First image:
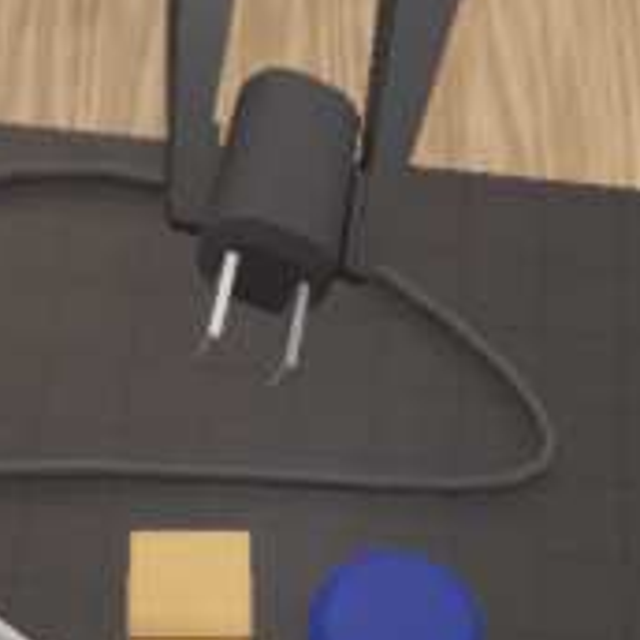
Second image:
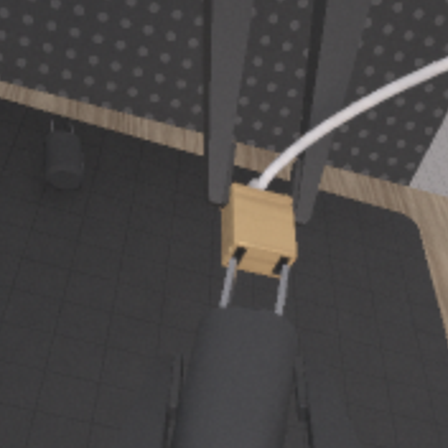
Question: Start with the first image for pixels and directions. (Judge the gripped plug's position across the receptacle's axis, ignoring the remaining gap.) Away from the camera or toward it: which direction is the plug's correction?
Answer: Away from the camera.

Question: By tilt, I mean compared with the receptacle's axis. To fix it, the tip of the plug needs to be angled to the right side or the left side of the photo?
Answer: It needs to be angled to the right side.

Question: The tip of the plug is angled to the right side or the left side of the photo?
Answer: It is angled to the left side.

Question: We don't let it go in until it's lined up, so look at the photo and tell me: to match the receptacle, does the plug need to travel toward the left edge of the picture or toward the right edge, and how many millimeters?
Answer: Toward the left edge, 9.0 mm

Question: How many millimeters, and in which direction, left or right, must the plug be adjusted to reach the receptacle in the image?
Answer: 9.0 mm, left
